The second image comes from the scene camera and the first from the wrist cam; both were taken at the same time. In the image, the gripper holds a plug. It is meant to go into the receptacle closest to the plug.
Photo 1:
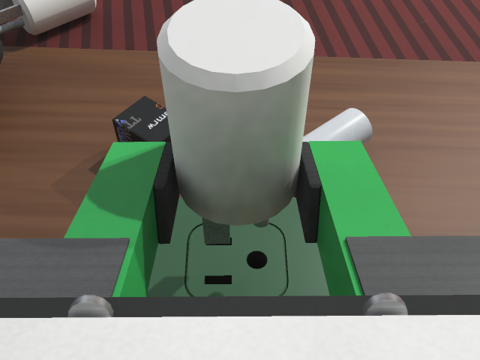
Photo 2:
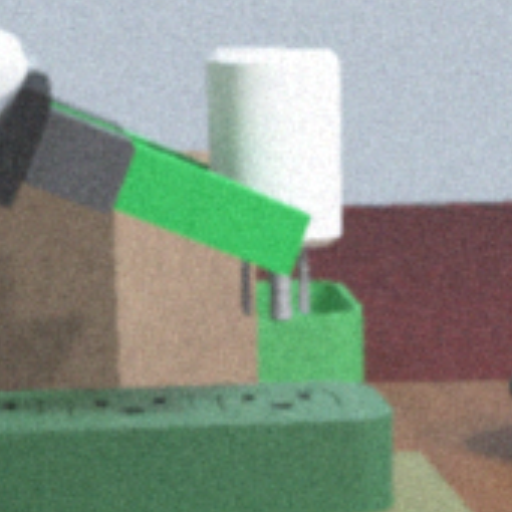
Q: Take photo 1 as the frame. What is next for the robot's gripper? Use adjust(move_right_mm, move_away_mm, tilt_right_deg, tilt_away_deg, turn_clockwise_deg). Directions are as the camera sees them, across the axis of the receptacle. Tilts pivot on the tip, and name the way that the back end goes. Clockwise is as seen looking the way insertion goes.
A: adjust(-0.5, -0.1, 0, 0, 0)

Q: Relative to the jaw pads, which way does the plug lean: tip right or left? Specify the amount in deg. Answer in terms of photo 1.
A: 0 degrees
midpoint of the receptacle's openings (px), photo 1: (236, 259)
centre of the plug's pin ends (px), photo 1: (237, 221)
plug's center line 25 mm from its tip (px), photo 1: (237, 155)
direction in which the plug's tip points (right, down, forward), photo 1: [0.00, 0.64, 0.77]
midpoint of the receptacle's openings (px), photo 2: (278, 401)
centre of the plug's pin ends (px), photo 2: (277, 316)
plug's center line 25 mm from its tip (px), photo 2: (275, 202)
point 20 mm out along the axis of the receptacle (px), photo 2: (276, 312)
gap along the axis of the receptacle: 19.1 mm
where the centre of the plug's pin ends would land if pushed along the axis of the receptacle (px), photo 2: (279, 401)
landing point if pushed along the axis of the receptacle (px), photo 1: (238, 259)
